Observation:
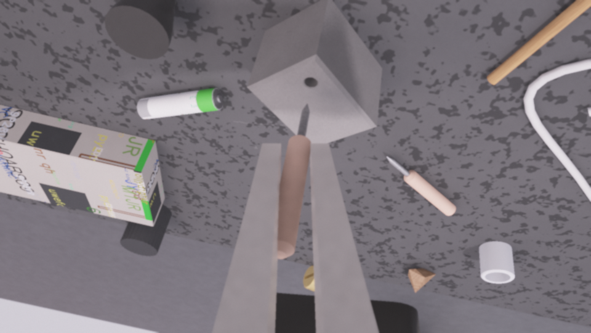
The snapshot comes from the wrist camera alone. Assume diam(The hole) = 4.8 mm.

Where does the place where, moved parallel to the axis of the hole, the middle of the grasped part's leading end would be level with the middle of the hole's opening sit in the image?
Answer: x=310, y=88

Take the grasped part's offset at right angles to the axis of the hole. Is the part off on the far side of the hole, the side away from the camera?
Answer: Yes

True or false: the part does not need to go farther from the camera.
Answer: True

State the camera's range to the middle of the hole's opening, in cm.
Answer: 16.5 cm

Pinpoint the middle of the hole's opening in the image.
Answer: x=310, y=83

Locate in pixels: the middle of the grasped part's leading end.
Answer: x=307, y=104

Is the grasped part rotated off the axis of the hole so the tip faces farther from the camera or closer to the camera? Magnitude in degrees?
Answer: farther, 8°

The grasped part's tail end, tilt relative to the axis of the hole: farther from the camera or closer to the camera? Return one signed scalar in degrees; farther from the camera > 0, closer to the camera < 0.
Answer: -8

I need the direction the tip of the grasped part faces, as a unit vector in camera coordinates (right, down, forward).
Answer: [0.13, -0.72, 0.69]

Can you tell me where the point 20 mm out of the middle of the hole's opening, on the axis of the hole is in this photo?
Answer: x=301, y=126

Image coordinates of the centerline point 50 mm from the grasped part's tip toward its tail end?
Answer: x=286, y=219

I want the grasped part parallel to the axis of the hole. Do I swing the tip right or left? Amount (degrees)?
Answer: right, 1°

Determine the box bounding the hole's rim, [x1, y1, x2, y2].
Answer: [304, 78, 317, 88]

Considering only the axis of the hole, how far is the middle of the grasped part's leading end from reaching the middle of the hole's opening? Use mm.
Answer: 7.6 mm

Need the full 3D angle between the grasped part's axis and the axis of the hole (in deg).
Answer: 8°

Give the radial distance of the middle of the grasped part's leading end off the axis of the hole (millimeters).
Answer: 2.6 mm
